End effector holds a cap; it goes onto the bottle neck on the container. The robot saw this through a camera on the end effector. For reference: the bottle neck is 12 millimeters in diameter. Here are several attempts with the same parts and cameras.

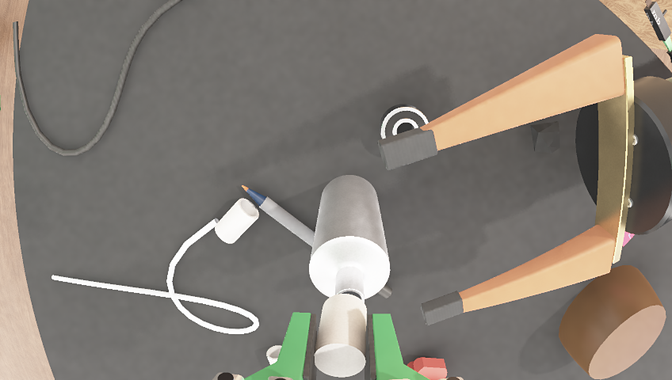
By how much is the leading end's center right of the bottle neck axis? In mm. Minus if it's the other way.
-1.9
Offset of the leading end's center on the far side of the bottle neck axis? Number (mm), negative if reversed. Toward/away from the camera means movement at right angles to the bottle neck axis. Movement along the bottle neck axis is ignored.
0.8
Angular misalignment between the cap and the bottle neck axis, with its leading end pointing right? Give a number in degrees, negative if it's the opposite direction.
3
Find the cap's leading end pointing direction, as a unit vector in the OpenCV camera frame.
[0.08, -0.34, 0.94]
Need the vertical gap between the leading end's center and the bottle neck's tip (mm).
5.0 mm

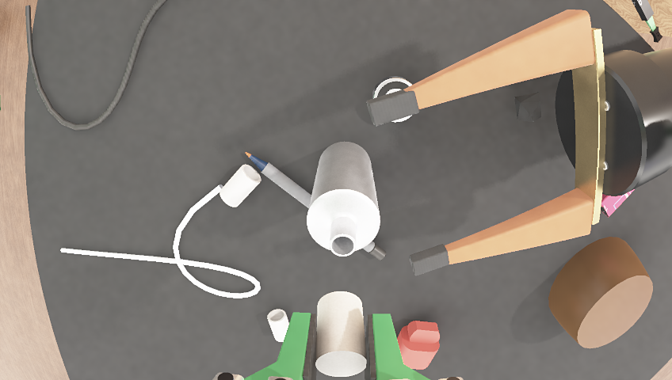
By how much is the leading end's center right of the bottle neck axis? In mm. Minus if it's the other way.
-0.4
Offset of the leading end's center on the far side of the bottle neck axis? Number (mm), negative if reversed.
7.7
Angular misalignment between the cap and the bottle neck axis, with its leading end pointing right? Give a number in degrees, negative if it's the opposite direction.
-3
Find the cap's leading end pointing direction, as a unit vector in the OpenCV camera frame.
[-0.01, -0.49, 0.87]
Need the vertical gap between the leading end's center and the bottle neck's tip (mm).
30.1 mm

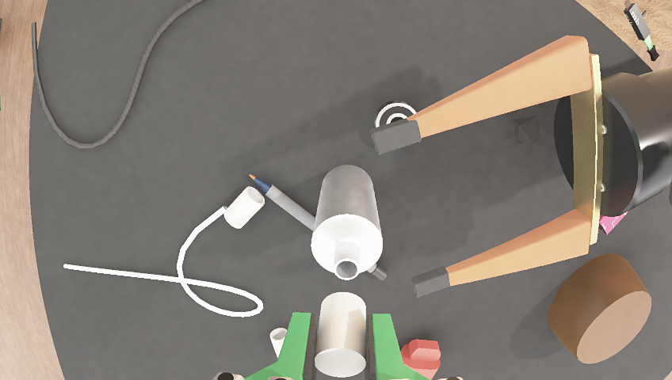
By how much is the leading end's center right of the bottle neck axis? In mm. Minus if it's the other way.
-1.1
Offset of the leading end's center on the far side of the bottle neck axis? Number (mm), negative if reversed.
-1.8
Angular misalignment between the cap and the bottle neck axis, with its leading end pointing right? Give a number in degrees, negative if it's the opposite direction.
2
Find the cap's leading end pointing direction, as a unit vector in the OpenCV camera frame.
[0.06, -0.44, 0.90]
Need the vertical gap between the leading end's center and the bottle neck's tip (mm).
28.0 mm

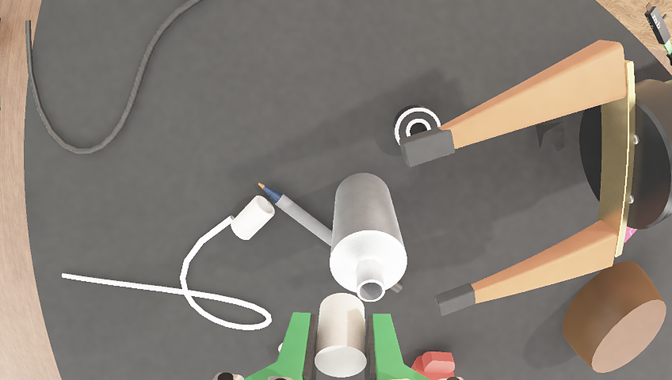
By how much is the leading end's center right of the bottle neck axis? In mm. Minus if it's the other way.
-11.7
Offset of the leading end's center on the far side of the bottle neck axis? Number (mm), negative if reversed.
-1.6
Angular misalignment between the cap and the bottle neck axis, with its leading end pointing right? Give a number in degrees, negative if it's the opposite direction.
0
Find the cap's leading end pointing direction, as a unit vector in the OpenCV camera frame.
[0.03, -0.38, 0.92]
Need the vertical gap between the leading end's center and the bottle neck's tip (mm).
12.5 mm

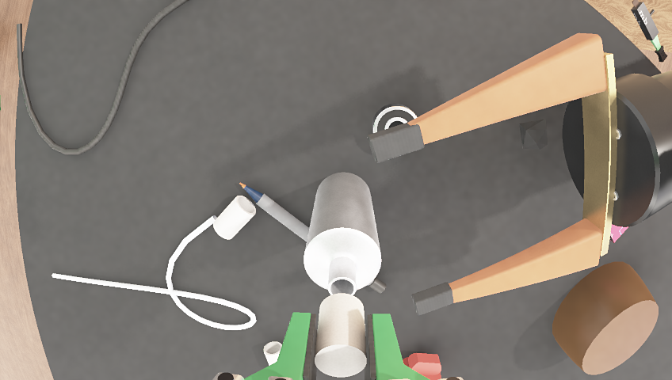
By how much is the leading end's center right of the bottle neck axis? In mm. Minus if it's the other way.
0.0
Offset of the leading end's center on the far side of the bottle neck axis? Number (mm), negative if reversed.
0.7
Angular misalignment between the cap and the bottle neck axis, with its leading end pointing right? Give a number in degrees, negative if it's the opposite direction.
0
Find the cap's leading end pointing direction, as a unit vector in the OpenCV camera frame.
[0.03, -0.36, 0.93]
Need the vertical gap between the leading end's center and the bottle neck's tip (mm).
12.5 mm

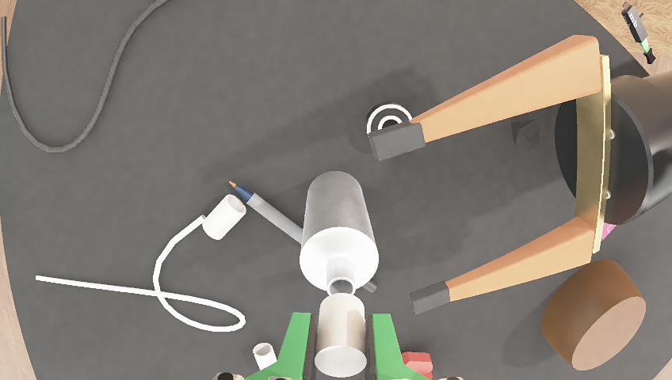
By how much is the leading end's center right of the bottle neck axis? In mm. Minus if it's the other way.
-0.2
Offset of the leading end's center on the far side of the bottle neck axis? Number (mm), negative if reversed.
1.8
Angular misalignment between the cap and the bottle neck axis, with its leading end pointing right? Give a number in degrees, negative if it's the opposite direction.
4
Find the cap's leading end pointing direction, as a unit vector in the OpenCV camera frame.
[0.03, -0.38, 0.92]
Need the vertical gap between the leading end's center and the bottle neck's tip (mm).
10.5 mm

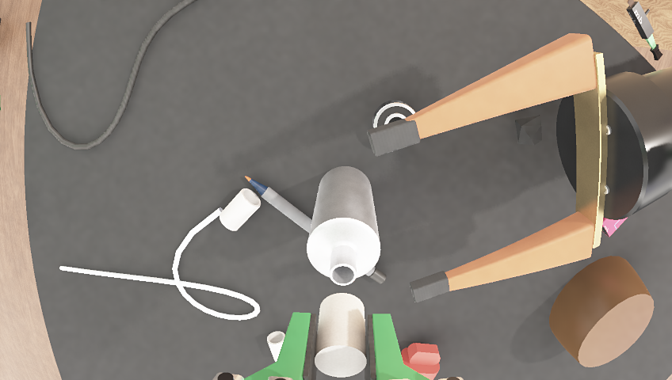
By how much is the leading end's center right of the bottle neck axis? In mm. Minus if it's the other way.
0.0
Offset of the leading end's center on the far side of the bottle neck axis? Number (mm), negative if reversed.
0.0
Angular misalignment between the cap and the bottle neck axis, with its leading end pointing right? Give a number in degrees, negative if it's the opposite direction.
0
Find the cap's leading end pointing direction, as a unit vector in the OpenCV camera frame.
[0.03, -0.38, 0.92]
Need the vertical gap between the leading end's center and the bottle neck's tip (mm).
22.6 mm
